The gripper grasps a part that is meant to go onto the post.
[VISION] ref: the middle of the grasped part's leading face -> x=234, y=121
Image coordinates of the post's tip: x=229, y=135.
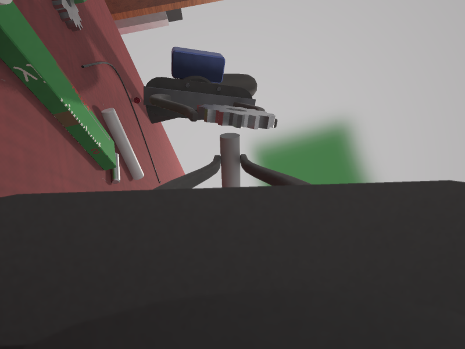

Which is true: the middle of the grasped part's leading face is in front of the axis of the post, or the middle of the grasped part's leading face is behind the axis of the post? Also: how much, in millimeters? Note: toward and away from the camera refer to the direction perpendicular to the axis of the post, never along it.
Can't tell exactly from this view: probably between 1.0 mm behind and 11.0 mm behind. A closer look or another angle would help.
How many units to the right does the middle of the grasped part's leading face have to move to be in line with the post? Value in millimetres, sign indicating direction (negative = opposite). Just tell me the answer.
-3.6
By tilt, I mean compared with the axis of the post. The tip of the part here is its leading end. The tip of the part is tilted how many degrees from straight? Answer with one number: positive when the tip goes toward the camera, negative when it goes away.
+4.9°
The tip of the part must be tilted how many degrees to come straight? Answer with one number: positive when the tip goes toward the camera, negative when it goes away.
-4.9°
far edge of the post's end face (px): x=229, y=132
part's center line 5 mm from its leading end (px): x=235, y=113
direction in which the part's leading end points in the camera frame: [-0.12, 0.93, 0.34]
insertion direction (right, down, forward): [0.02, 0.90, 0.43]
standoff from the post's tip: 8.8 mm
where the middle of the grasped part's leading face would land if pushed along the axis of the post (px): x=235, y=134
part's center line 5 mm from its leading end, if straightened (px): x=234, y=113
